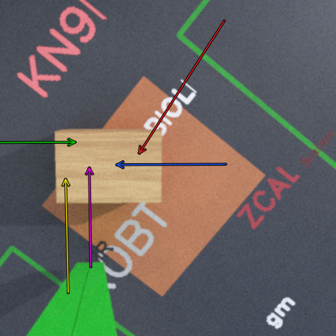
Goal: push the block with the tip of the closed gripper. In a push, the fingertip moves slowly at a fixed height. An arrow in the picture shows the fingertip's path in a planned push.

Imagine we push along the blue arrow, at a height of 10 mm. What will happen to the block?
It slides along with almost no turn.
